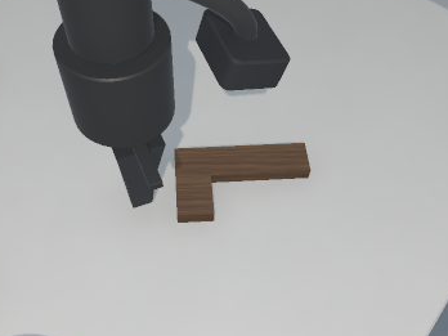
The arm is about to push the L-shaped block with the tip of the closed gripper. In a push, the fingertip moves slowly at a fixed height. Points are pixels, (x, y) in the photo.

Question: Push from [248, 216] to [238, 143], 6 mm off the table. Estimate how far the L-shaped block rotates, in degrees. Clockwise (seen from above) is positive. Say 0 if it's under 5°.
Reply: -23
